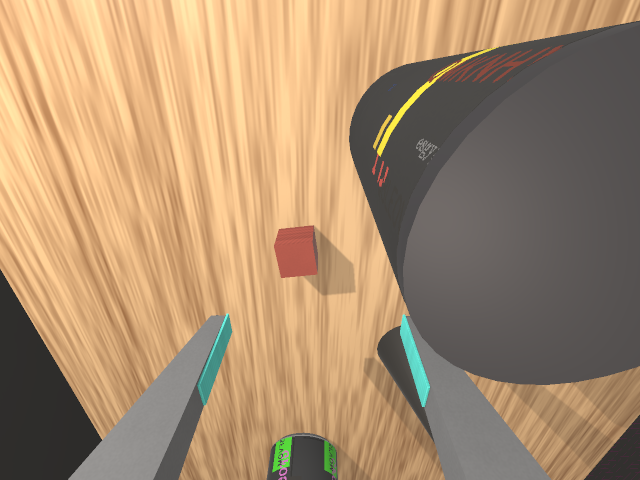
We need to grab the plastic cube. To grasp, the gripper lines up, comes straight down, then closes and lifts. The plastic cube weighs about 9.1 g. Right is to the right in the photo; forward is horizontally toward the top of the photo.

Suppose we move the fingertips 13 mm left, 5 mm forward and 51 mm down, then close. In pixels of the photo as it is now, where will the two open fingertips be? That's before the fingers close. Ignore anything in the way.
(230, 254) and (359, 254)

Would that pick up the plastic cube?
Yes.
